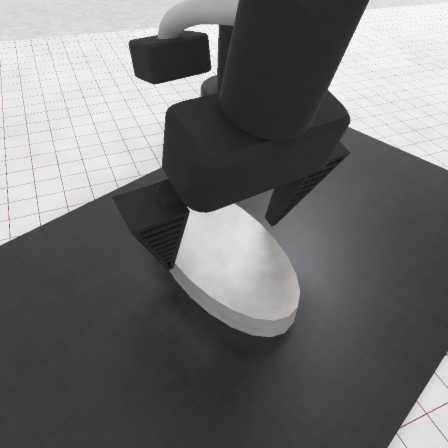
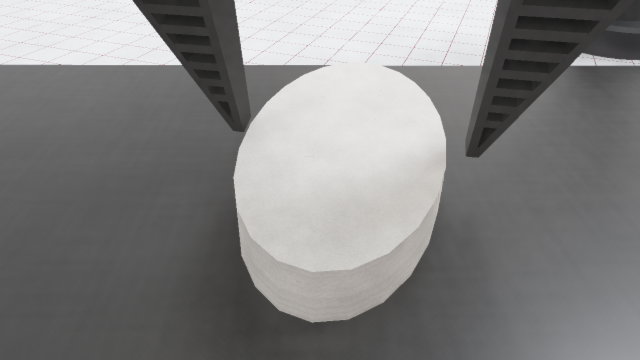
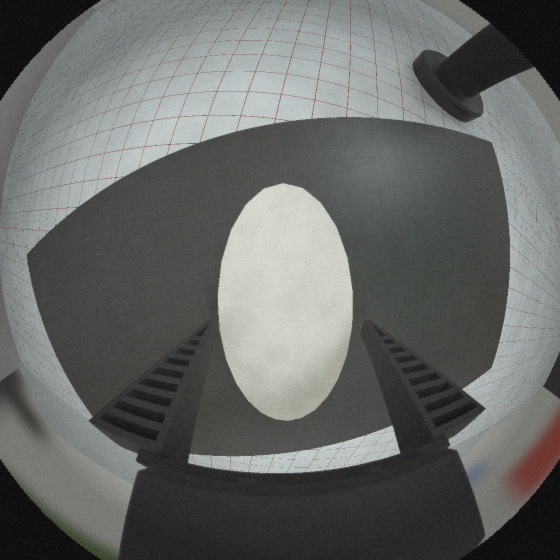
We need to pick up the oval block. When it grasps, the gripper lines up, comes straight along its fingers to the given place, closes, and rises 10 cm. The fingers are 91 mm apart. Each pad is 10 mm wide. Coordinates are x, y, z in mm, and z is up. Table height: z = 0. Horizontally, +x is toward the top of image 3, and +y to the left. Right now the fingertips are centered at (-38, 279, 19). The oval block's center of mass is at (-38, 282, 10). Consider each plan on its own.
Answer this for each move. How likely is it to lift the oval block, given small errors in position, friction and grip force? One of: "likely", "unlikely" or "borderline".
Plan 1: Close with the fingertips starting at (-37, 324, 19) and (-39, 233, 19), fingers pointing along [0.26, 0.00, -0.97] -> borderline
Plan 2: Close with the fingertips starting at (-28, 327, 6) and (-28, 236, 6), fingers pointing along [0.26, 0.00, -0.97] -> likely
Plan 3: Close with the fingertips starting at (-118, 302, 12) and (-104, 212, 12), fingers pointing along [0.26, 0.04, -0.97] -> unlikely
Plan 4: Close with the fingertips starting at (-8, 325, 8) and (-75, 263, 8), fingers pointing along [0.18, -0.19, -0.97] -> unlikely
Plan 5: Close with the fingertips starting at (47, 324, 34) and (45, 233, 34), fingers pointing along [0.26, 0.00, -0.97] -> unlikely
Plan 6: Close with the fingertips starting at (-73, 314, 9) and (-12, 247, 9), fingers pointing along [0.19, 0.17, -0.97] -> unlikely
